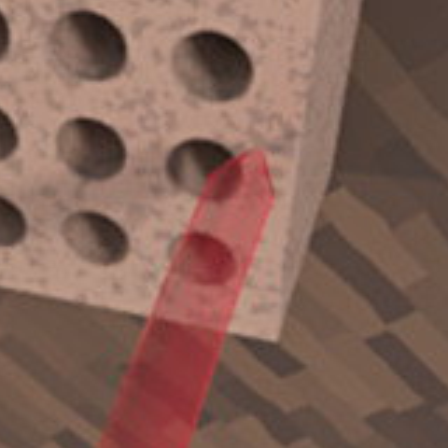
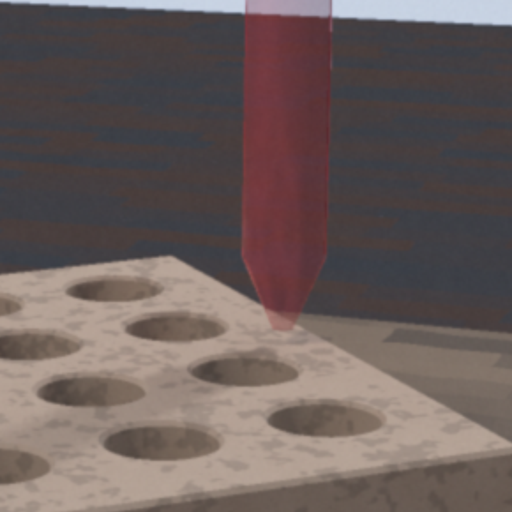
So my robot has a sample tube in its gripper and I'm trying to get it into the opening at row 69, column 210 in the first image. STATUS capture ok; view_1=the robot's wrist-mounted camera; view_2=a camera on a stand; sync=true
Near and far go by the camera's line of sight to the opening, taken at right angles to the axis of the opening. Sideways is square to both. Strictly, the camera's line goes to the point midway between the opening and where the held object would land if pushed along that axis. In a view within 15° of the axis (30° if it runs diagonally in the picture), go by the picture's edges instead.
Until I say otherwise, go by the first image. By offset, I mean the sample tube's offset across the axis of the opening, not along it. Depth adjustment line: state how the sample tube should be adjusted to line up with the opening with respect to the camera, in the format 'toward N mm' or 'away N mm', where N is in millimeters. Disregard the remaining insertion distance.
toward 8 mm
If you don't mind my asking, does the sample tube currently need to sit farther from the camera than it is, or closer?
closer
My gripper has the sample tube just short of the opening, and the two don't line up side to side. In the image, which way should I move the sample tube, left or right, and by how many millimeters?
Left, 11 mm
